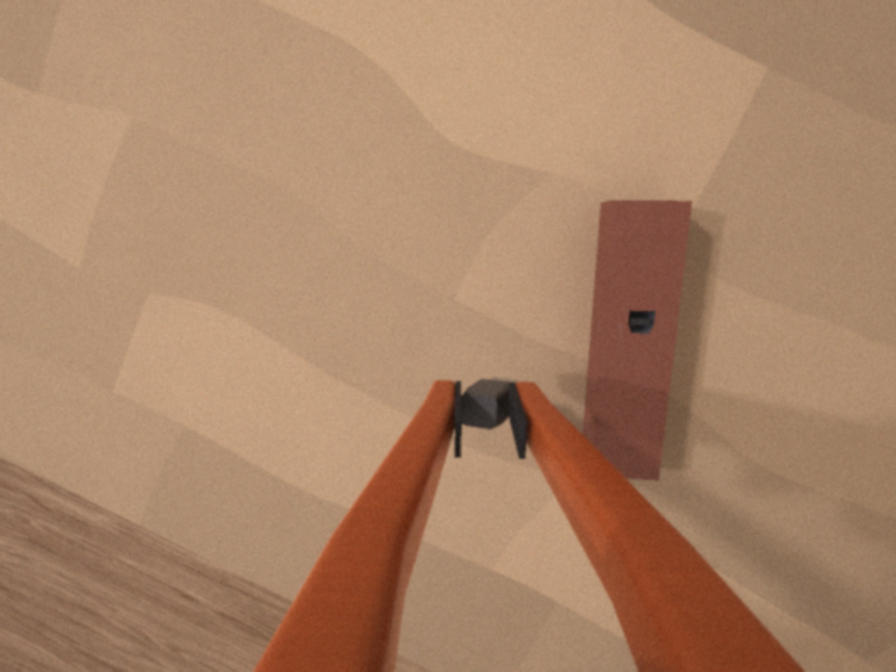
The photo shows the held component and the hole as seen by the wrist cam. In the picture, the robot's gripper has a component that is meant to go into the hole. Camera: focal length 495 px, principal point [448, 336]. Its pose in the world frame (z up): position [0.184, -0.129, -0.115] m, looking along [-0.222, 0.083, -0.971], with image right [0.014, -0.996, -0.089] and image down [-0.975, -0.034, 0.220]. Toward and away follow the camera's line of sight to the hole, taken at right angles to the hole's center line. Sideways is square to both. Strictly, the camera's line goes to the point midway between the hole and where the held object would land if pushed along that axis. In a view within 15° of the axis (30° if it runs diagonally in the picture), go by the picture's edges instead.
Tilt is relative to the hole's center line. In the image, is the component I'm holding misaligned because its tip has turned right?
Yes
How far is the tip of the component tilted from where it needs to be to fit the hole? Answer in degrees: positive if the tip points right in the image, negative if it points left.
+10.9°
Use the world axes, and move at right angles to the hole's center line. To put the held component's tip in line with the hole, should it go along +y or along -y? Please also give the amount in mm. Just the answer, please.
-y, 44.2 mm
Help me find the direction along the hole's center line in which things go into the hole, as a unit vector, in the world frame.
[0.00, 0.00, -1.00]
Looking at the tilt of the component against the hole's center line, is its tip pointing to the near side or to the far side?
Far side
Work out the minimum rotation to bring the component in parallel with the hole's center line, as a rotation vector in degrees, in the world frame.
[17, -5, 0]
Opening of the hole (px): [641, 322]
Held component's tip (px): [505, 388]
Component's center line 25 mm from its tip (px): [482, 407]
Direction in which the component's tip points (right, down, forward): [0.37, -0.12, 0.92]
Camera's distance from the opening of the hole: 17.7 cm
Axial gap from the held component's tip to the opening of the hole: 8.2 mm
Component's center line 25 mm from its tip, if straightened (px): [507, 416]
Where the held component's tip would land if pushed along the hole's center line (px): [504, 380]
